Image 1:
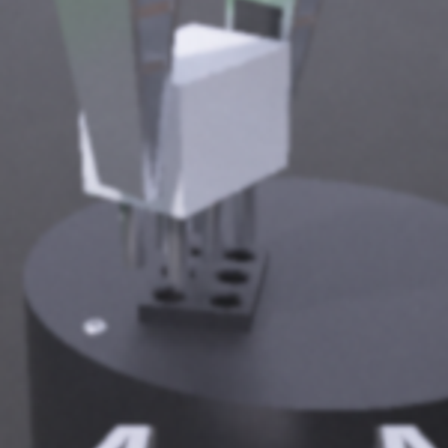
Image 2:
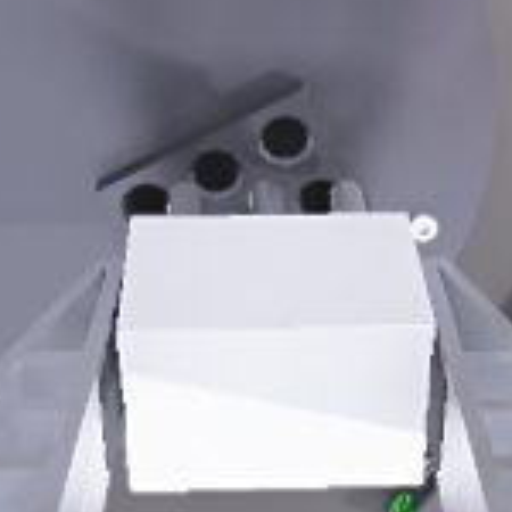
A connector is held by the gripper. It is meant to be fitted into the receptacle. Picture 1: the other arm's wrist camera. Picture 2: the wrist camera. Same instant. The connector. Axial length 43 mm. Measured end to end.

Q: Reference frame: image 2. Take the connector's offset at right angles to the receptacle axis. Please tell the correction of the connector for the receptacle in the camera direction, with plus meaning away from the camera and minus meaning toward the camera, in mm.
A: -1.0 mm
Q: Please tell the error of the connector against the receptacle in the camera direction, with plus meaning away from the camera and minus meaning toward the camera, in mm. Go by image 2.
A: +1.0 mm
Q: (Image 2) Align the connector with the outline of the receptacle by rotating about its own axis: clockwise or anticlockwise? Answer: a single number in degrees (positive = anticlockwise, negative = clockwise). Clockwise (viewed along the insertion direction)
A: 28
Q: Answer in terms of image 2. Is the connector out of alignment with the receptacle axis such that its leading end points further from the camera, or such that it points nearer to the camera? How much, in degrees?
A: Nearer, 2°
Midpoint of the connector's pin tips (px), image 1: (190, 253)
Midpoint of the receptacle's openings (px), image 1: (206, 273)
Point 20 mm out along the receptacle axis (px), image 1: (208, 187)
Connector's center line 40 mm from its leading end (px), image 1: (186, 68)
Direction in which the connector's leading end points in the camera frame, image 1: [-0.01, 0.85, 0.52]
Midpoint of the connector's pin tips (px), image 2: (265, 229)
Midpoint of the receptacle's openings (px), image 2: (234, 204)
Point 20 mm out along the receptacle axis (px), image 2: (233, 271)
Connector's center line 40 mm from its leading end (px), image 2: (275, 396)
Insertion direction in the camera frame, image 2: [-0.02, -0.52, 0.86]
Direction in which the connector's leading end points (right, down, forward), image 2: [-0.04, -0.55, 0.84]
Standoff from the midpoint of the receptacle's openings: 6.2 mm
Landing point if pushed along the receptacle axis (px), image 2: (265, 210)
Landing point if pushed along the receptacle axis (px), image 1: (189, 279)
